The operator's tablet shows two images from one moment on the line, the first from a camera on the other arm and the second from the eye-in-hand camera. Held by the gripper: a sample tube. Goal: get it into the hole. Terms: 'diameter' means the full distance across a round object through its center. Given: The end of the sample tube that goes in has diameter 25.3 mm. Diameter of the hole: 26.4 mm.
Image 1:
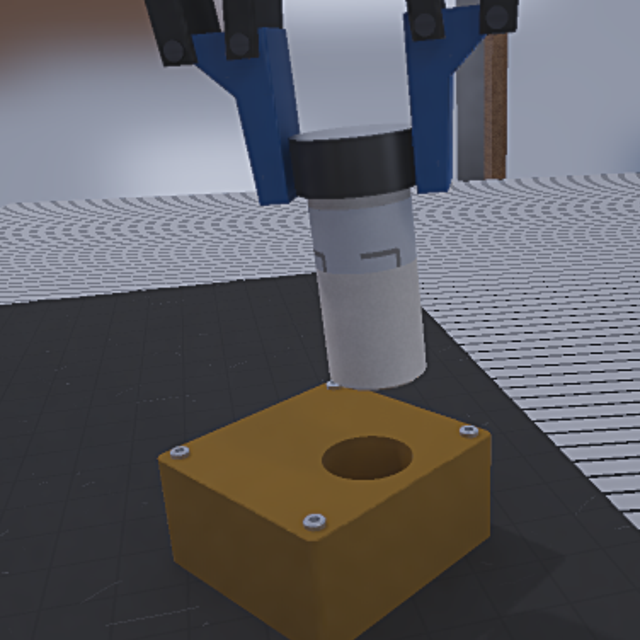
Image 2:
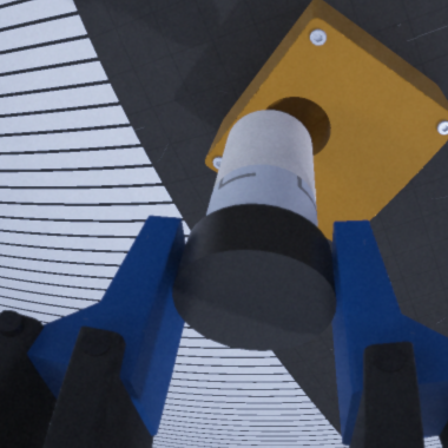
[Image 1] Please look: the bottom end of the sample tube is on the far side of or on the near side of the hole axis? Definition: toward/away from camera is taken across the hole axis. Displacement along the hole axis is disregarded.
Near side
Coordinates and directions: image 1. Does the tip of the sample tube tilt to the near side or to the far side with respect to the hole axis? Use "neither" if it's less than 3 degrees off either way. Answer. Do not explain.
neither
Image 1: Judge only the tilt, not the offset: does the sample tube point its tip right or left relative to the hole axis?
Right
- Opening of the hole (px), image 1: [367, 457]
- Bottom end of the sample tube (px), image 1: [378, 373]
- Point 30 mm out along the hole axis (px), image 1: [361, 360]
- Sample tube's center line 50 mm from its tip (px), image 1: [357, 182]
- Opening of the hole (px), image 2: [294, 129]
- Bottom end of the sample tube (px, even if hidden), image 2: [269, 146]
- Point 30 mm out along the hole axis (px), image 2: [289, 173]
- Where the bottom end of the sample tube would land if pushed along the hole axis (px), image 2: [278, 105]
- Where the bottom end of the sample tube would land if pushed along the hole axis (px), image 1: [383, 474]
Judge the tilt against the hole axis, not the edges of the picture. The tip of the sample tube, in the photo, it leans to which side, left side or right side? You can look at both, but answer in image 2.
left
